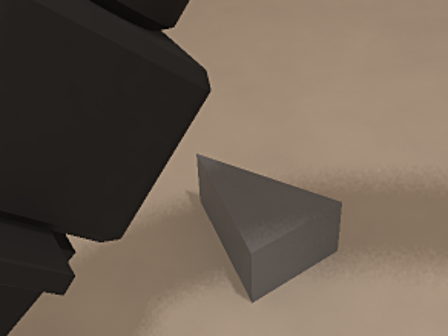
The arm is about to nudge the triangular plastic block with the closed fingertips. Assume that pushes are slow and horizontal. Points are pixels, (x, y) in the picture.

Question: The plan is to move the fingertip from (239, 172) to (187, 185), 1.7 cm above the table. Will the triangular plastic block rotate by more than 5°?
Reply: Yes.
